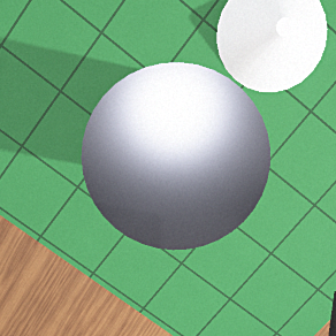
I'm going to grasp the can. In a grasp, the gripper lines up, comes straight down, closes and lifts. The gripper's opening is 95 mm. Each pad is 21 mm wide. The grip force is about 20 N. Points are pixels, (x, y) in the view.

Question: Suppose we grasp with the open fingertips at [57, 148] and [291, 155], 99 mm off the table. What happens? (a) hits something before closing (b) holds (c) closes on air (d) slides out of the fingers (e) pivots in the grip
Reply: b
